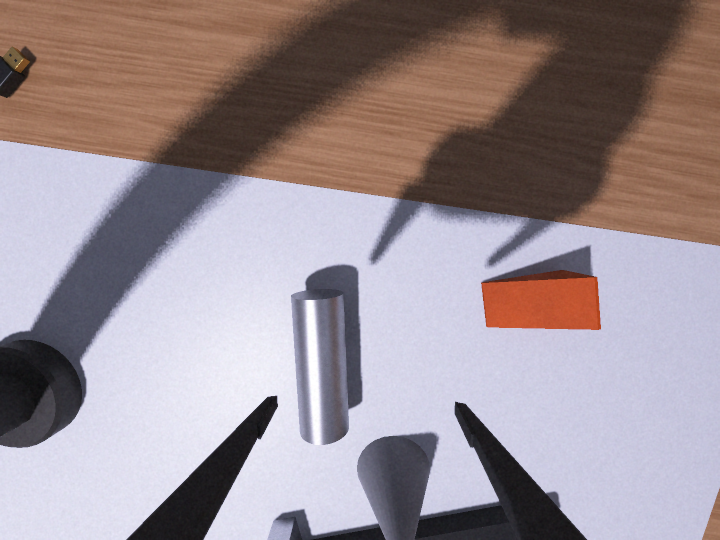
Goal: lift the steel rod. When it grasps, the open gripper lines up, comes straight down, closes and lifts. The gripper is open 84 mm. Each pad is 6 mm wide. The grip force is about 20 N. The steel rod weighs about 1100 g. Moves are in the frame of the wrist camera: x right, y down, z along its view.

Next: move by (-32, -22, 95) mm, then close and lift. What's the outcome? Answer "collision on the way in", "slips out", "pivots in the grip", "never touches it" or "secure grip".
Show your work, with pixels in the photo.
Open fingertips: (269, 320) and (375, 323)
Their height above the table: 14 mm
Way in: clear.
The fingers overlap it by 26 mm from their tips.
Width at the pads: 39 mm
Once gripped, the pads press on it head-on.
Weight: about 1100 g
Center of mass: (321, 362), 31 mm horizontally from the middle of where it's gripped
That's more twist than the pads can resist.
Answer: pivots in the grip
